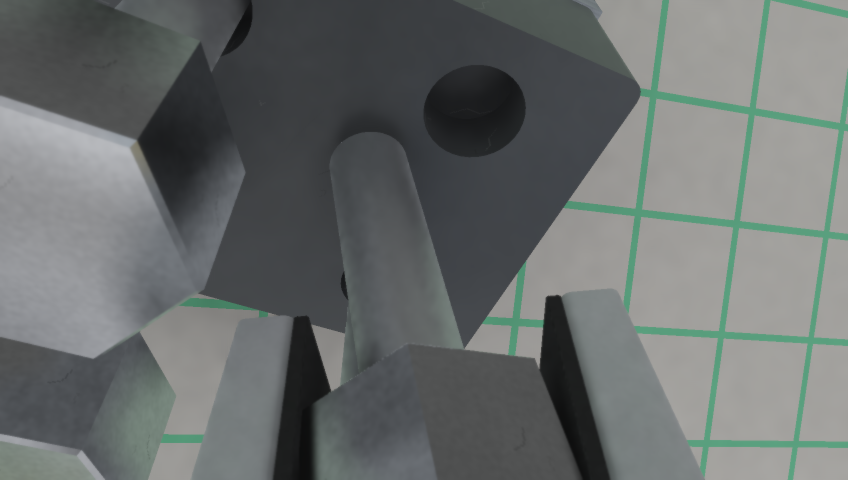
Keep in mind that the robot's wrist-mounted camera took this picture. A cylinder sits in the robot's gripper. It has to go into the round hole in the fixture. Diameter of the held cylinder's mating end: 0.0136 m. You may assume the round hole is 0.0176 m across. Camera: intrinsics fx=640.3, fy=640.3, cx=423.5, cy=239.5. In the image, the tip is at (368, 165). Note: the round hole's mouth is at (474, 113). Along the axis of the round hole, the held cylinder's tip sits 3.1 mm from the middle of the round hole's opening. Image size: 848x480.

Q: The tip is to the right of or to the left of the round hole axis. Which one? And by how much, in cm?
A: left, 1.87 cm
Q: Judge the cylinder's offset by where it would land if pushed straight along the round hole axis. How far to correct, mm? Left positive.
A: -18.7 mm
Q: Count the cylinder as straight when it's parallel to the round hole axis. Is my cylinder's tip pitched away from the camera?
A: No.
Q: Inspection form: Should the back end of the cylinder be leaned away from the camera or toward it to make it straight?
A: The back end should be leaned 4° toward the camera.
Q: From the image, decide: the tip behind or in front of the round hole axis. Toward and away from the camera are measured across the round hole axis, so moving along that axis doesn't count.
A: behind
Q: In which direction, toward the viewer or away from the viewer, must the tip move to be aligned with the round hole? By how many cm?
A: toward, 0.77 cm
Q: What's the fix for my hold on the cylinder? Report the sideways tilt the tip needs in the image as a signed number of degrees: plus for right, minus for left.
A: 10°
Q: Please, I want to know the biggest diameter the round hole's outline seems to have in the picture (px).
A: 103 px
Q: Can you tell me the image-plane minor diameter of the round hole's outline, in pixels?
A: 91 px
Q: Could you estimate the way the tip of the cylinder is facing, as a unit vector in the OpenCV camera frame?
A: [-0.19, -0.66, 0.72]
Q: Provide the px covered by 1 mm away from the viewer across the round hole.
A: 5.3
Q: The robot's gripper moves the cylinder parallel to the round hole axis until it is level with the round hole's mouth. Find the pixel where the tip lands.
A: (369, 155)
